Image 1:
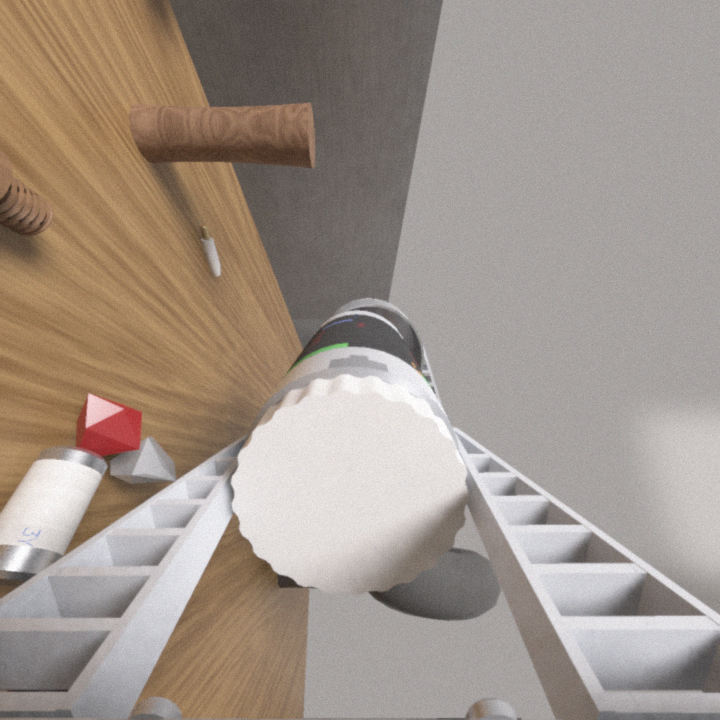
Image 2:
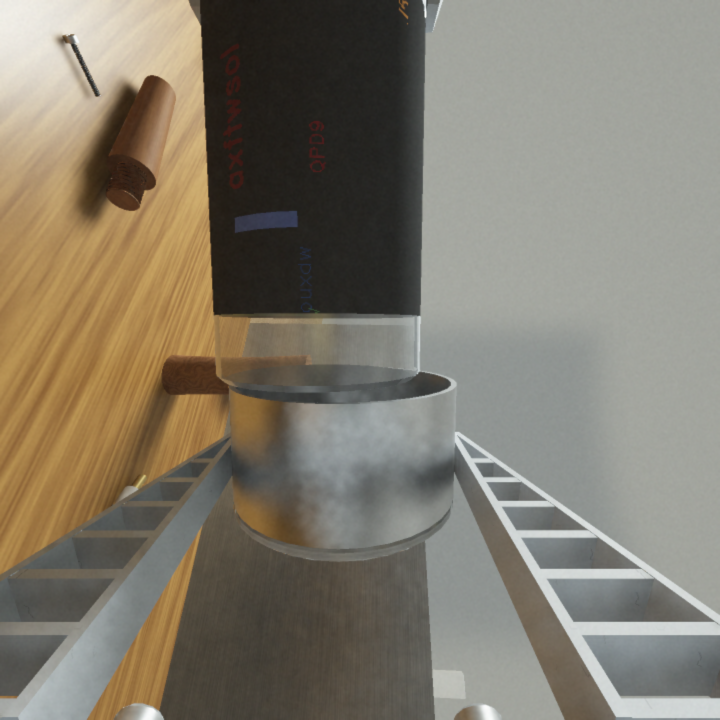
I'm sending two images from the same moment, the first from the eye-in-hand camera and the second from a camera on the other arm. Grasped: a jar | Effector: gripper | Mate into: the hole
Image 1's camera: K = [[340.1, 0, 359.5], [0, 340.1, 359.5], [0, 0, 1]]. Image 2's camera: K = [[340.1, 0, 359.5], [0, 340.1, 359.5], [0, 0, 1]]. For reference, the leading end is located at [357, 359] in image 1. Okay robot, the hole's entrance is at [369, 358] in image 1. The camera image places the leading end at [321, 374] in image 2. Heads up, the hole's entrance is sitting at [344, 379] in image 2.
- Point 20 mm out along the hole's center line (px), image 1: [370, 367]
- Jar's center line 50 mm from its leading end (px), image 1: [356, 385]
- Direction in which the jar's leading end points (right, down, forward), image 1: [0.01, -0.26, 0.96]
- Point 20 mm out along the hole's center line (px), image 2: [344, 318]
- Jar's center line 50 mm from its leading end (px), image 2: [319, 219]
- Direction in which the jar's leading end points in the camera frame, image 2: [0.00, 0.99, 0.10]
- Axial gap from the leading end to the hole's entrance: 1.5 mm
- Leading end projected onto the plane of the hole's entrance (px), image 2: [321, 379]
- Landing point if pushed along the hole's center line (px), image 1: [357, 358]
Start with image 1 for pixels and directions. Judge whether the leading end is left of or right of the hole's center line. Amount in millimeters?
Left, 7.8 mm
